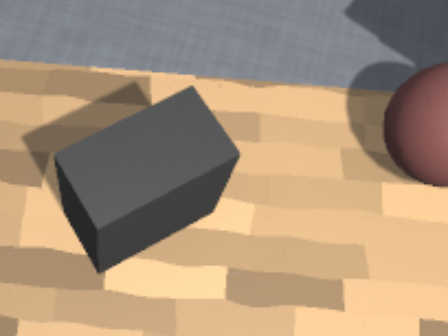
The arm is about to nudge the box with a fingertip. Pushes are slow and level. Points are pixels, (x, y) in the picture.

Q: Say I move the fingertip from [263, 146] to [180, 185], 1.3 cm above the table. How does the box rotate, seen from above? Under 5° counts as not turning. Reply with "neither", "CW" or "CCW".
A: neither
